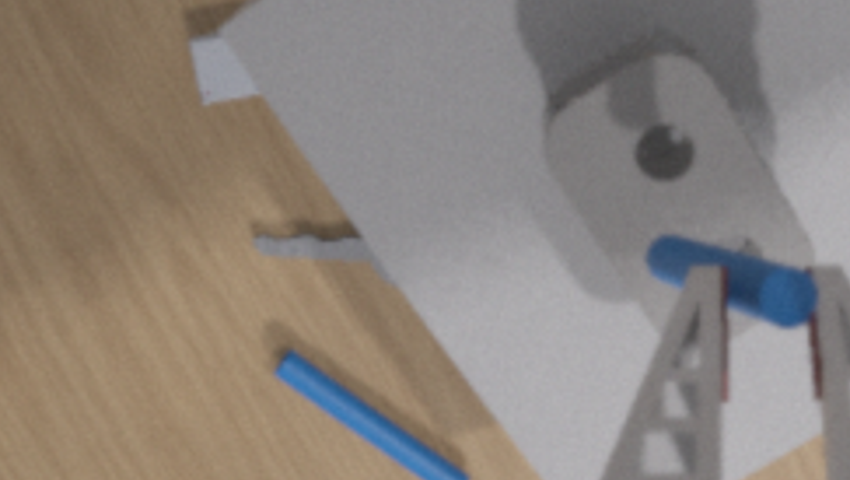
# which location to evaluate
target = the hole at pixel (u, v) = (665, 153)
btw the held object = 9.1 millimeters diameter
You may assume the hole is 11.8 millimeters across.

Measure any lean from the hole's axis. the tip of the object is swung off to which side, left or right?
left
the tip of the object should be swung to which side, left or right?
right
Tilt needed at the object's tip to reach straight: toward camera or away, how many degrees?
Toward, 12°
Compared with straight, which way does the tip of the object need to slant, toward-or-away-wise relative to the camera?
Toward the camera
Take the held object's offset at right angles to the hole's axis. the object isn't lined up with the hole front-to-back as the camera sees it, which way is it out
back, away from the camera
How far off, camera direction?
15.3 mm too far from the camera.
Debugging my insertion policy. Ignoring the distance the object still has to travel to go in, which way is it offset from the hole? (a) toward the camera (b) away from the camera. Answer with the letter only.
b
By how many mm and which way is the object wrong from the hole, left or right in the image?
5.2 mm left
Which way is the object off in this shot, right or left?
It's off to the left.
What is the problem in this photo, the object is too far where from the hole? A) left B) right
A
